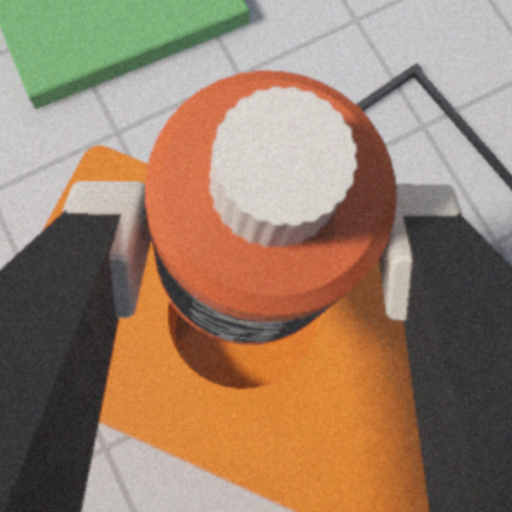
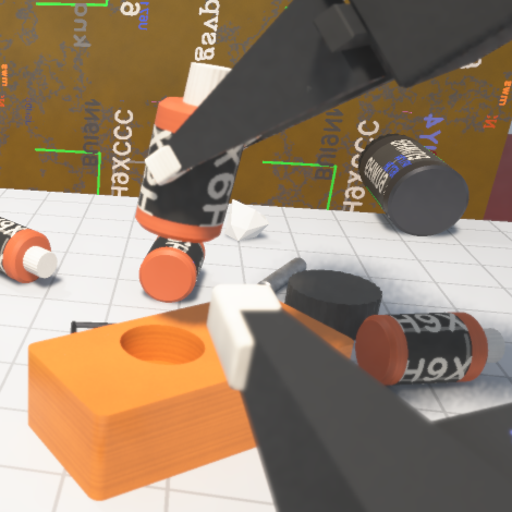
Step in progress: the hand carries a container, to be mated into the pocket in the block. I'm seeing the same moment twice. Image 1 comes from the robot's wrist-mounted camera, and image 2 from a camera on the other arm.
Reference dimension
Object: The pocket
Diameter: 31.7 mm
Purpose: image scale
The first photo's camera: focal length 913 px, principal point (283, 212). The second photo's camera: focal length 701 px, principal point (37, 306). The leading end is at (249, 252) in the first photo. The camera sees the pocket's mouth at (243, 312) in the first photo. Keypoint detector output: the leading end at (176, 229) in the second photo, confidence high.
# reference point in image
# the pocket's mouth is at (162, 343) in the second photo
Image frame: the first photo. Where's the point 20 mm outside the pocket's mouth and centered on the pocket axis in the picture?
(239, 289)

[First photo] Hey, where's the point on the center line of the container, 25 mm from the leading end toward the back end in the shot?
(261, 218)

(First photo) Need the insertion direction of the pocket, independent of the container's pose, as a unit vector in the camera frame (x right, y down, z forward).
[0.00, 0.32, 0.95]

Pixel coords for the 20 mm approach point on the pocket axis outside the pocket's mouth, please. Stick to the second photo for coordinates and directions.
(166, 295)

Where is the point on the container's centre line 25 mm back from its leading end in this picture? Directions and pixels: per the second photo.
(192, 159)

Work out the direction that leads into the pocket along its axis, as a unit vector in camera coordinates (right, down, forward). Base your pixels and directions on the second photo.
[-0.01, 0.90, 0.43]

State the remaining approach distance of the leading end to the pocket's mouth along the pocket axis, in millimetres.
44.5 mm

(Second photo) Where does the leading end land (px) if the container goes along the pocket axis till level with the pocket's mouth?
(165, 341)

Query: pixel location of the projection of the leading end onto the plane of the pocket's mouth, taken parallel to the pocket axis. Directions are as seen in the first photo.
(255, 312)

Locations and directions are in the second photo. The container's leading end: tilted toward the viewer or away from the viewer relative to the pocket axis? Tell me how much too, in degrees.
3 deg toward

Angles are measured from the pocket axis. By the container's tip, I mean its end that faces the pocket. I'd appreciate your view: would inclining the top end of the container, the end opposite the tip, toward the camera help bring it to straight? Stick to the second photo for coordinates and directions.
Yes

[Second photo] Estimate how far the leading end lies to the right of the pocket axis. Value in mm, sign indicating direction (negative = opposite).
1.1

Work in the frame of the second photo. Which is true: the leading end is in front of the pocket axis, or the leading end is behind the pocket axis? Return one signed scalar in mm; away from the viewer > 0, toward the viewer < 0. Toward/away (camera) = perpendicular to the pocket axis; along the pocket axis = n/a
2.3

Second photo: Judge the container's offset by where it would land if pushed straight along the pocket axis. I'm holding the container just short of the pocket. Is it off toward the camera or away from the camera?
It's off away from the camera.

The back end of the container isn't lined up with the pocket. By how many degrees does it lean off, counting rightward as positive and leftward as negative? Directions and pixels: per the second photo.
+7°

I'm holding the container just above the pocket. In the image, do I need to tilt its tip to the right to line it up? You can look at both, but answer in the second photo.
Yes

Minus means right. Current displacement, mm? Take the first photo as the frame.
-2.6 mm

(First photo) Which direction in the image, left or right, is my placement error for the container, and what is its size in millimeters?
Right, 2.6 mm

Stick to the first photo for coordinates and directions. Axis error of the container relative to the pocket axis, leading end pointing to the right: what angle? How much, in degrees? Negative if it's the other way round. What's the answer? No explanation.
-6
